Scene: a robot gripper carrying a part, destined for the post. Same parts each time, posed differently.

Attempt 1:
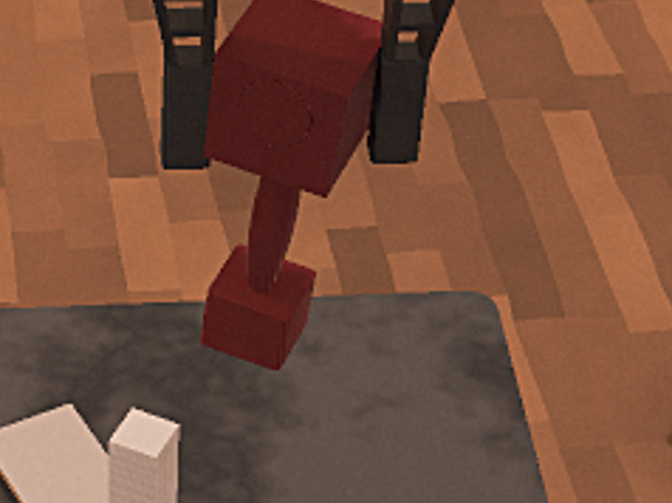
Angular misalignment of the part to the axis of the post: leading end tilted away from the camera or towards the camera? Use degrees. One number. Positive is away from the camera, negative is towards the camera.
-1
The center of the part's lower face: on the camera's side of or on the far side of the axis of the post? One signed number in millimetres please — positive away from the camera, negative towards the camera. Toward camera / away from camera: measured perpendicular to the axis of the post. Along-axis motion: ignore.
23.0
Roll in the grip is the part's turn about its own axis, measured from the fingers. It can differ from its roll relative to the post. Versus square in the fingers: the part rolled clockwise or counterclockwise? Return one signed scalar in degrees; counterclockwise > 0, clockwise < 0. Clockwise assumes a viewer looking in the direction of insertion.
-28
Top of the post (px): (144, 432)
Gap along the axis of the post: 7.5 mm

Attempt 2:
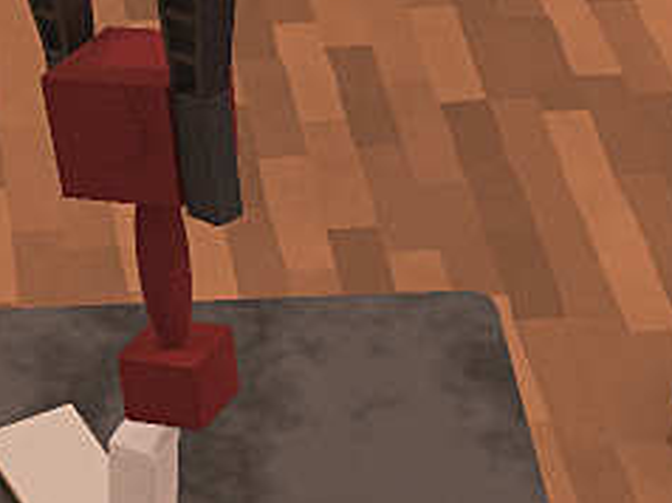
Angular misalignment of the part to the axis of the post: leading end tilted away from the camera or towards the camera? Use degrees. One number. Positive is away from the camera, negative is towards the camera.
-16
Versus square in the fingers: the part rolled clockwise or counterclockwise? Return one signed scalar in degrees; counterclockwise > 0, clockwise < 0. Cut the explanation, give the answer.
23
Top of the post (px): (144, 432)
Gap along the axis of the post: 8.2 mm

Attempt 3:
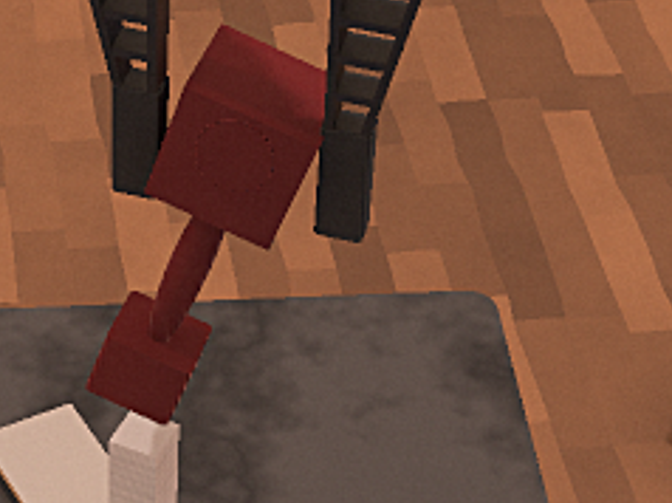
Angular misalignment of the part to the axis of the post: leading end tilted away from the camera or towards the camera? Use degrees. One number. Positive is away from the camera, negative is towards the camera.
-4
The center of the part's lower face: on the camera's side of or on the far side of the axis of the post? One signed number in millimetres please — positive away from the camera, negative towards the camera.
0.3
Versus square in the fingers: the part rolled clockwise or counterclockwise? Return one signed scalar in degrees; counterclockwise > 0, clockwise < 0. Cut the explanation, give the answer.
1
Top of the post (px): (144, 432)
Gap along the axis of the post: 13.4 mm

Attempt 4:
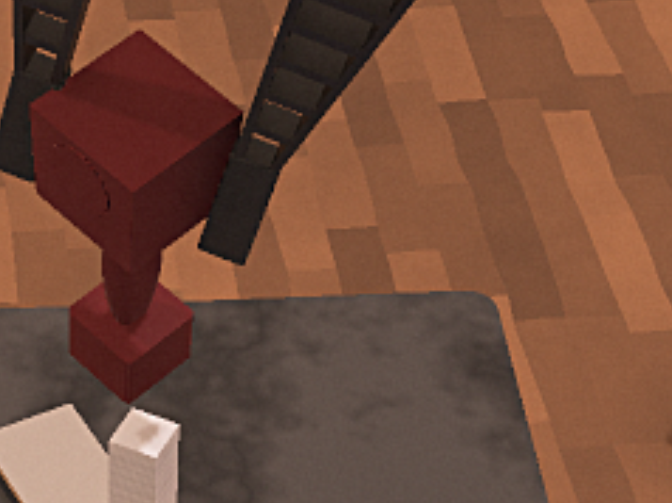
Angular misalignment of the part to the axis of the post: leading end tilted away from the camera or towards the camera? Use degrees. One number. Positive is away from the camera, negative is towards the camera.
12
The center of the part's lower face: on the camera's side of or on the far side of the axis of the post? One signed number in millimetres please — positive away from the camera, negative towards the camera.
3.7
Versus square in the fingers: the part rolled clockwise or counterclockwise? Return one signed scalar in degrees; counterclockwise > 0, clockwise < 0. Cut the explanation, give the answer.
-27
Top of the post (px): (144, 432)
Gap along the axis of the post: 18.7 mm

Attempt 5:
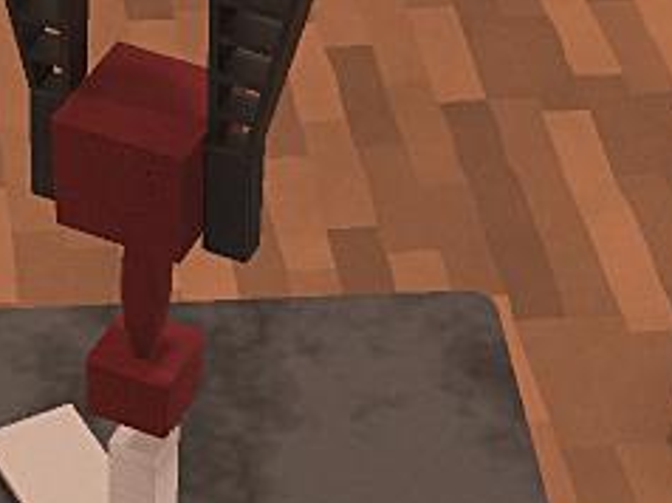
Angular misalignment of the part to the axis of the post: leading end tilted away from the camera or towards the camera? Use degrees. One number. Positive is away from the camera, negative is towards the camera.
0
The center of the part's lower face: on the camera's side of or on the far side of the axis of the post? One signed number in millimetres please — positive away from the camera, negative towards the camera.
0.0
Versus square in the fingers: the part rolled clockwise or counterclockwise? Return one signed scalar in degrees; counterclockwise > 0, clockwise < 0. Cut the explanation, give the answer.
0
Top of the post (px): (144, 432)
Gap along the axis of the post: 9.7 mm

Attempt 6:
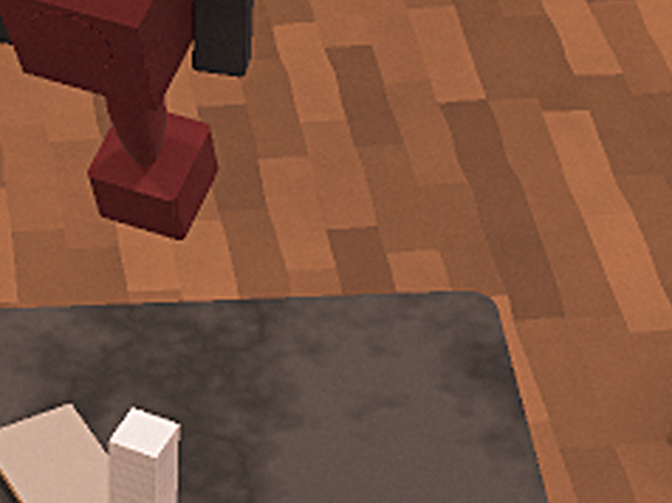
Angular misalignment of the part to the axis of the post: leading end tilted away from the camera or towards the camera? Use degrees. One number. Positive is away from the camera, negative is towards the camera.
18
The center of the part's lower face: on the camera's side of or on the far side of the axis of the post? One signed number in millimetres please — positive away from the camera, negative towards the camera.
4.3
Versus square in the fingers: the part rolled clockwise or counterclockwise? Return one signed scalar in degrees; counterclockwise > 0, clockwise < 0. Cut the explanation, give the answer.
-12
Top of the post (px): (144, 432)
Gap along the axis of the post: 60.6 mm

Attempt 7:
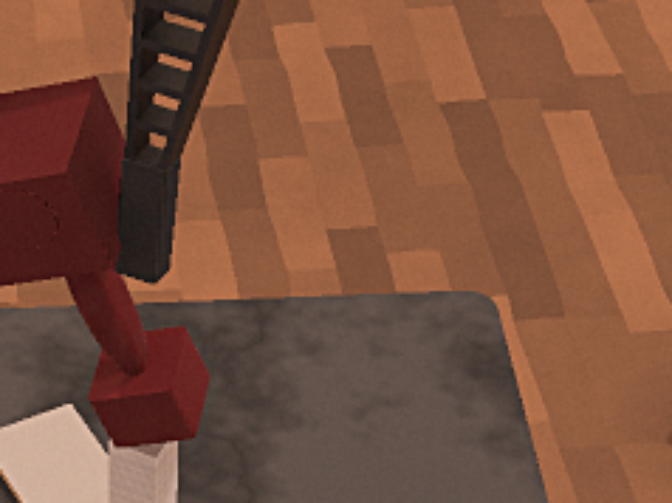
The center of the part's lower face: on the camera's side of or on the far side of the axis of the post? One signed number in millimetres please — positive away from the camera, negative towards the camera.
0.2
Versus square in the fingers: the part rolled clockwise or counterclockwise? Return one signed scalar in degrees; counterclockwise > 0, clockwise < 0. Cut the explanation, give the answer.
16
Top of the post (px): (144, 432)
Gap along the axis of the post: 5.8 mm
